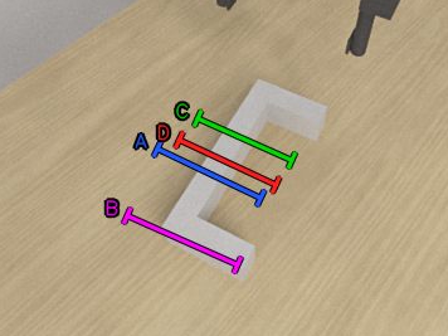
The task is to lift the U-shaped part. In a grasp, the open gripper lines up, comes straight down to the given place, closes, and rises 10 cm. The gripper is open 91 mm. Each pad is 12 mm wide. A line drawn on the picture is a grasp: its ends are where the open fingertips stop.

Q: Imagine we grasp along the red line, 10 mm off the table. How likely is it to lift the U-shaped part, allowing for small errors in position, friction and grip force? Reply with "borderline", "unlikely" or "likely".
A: likely
